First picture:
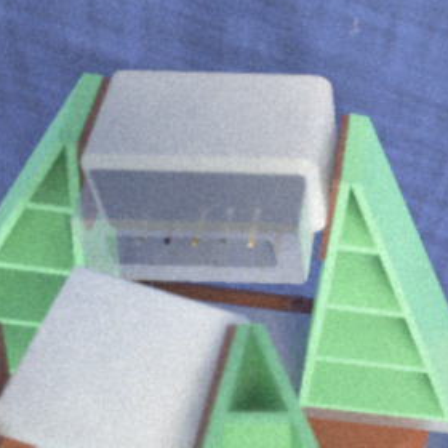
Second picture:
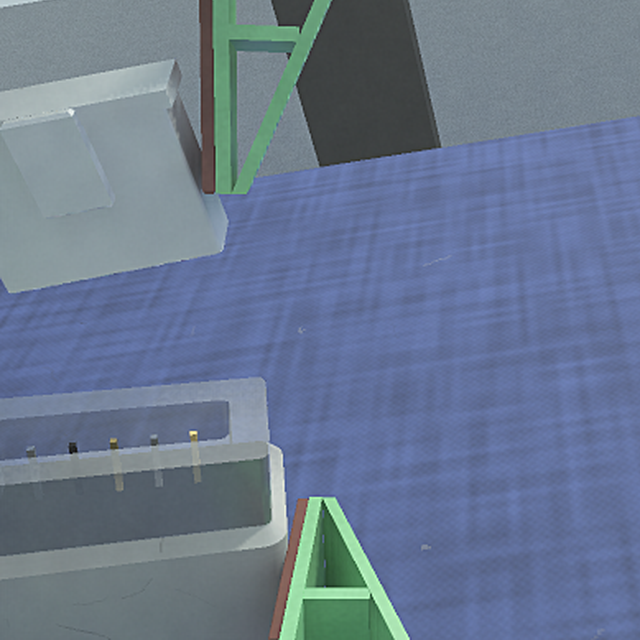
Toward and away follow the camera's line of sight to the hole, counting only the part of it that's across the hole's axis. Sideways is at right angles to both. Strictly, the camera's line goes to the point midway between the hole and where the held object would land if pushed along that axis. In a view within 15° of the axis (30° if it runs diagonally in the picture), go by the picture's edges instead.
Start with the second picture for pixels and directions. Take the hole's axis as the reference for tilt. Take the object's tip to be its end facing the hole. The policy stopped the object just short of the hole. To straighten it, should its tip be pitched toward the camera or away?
Its tip should be pitched toward the camera.
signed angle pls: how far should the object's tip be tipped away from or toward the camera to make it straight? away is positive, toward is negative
-5°
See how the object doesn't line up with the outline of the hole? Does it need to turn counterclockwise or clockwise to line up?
counterclockwise
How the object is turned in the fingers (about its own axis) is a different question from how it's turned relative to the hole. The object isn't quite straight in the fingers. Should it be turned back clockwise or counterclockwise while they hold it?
It should be turned back counterclockwise, 4 degrees.
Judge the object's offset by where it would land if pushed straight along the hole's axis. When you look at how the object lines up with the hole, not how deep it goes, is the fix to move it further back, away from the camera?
No
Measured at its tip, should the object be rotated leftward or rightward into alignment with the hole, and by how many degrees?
Leftward, 15°
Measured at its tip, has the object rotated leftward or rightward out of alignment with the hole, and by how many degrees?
Rightward, 15°
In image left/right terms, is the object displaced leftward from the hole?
No
